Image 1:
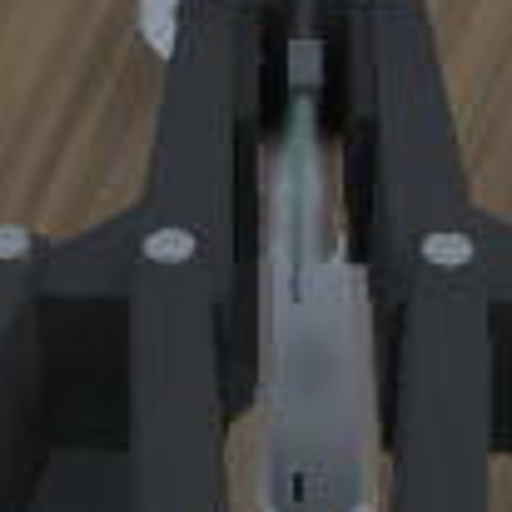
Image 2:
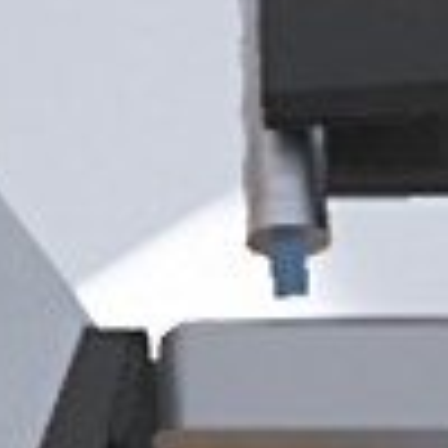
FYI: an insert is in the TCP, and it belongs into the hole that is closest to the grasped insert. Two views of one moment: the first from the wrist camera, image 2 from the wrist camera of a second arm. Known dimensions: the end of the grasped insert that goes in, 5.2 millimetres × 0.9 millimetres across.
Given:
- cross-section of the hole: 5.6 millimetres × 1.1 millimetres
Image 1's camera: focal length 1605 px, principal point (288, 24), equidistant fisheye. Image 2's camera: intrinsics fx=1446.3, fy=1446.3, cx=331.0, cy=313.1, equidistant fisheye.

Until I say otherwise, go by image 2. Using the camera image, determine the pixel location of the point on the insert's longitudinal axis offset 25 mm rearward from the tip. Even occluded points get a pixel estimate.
(283, 142)

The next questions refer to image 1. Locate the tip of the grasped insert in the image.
(297, 287)

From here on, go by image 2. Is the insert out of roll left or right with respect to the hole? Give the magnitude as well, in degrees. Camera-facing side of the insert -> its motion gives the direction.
Hard to tell from this view: somewhere between 12 degrees left and 18 degrees right. I'd look again from closer, or from another side.

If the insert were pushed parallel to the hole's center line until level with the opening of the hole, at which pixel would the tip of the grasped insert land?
(289, 326)

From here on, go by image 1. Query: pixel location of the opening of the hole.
(296, 288)

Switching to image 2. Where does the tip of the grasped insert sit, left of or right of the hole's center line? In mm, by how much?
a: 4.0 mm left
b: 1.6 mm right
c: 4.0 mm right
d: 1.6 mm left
c

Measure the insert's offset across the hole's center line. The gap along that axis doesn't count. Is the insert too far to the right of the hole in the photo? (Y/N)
Y

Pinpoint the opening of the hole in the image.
(259, 325)

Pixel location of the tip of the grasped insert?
(289, 297)

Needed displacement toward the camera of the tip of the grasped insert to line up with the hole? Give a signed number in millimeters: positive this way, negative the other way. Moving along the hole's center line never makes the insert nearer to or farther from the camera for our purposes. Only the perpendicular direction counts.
0.1

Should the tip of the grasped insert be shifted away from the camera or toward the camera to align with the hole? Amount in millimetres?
toward, 0.1 mm

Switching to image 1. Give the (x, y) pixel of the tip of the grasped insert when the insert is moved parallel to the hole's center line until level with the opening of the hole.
(298, 309)

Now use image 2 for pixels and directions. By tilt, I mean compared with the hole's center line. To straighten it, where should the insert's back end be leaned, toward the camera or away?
It should be leaned toward the camera.

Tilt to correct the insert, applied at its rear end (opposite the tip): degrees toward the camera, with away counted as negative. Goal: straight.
4°

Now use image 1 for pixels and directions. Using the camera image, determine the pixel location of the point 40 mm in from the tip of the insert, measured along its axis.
(303, 31)

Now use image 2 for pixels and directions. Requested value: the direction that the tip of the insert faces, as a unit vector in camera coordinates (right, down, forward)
[0.05, 0.89, -0.45]

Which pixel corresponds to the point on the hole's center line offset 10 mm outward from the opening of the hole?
(260, 257)

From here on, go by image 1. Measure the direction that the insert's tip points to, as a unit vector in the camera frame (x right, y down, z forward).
[-0.01, 0.84, 0.54]

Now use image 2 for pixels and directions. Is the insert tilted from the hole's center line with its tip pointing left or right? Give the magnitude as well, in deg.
right, 2 degrees

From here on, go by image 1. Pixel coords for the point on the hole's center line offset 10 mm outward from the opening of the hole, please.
(292, 234)

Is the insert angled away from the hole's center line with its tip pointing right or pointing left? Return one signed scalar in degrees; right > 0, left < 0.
-4

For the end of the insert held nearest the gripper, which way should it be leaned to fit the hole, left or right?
left
